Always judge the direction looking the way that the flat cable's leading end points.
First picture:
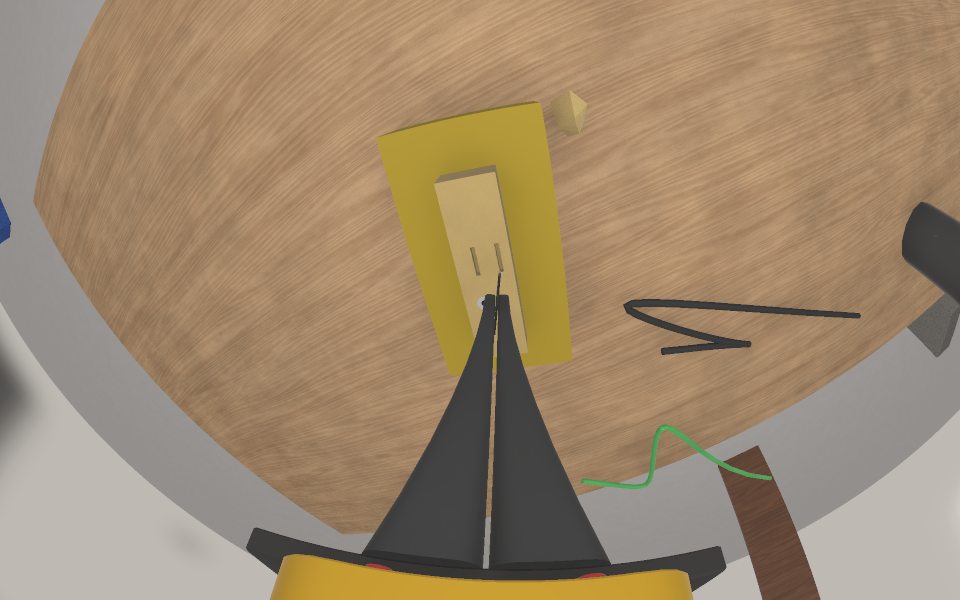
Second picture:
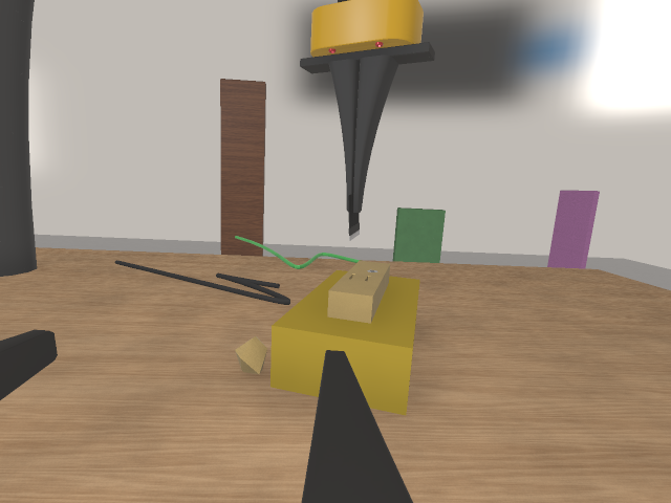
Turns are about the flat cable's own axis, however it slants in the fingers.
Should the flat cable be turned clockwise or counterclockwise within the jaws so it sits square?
counterclockwise
